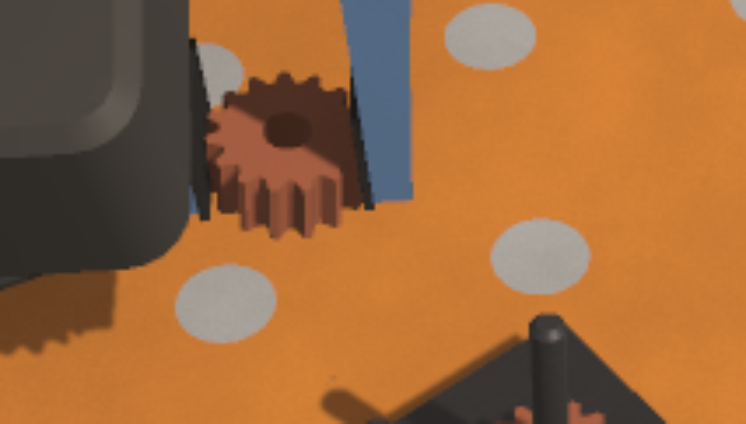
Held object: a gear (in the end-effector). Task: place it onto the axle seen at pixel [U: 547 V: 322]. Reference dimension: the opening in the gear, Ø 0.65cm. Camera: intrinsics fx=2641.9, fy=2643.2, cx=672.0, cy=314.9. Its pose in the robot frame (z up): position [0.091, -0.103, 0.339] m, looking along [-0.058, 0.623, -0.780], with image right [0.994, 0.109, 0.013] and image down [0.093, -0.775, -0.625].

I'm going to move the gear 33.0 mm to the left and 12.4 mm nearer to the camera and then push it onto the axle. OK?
No. That move goes the wrong way. Tilt the gear's upper end 4.7° to the left, pivoting on its leading end. Move the gear 33.0 mm to the right and 12.4 mm nearer to the camera. Then slide it straight on.

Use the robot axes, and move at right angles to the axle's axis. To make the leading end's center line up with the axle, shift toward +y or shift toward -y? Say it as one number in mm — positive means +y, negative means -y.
-4.1

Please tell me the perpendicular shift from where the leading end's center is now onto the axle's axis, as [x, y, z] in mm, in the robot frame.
[35.0, -4.1, 0.0]

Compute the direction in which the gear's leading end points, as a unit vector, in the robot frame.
[-0.08, 0.00, -1.00]

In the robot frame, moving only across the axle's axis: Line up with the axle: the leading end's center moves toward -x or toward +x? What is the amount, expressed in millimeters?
+x, 35.0 mm
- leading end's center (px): (288, 179)
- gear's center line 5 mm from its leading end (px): (287, 154)
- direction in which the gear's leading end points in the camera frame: [-0.10, 0.62, 0.78]
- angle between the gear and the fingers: 6.5°
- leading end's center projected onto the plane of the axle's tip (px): (303, 276)
